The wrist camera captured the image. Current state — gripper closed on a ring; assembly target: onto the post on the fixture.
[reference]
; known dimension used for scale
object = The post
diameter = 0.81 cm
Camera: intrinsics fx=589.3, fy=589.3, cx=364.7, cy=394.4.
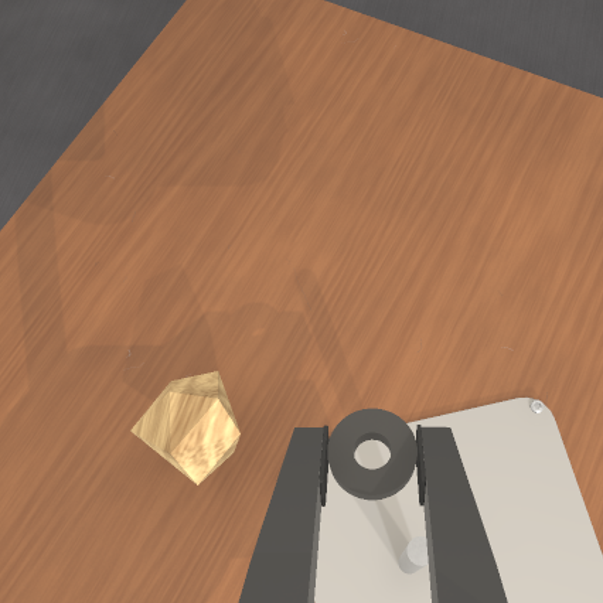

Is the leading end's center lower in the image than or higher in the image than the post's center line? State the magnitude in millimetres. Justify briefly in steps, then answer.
Leading end at (372, 457), post at (421, 550)
Gap along the axis ≈ 21.5 mm
Pushed straight on, it lands at (372, 473)
Its miss has a component of 77.0 px toward the top of the picture
Scale that way ≈ 3.53 px/mm
Offset = 77.0 / 3.53 = 21.8 mm
=> higher, 21.8 mm

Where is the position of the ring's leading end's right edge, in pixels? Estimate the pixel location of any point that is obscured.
(415, 457)

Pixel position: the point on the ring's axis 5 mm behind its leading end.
(372, 451)

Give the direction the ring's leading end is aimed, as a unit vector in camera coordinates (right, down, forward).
[0.02, 0.37, 0.93]
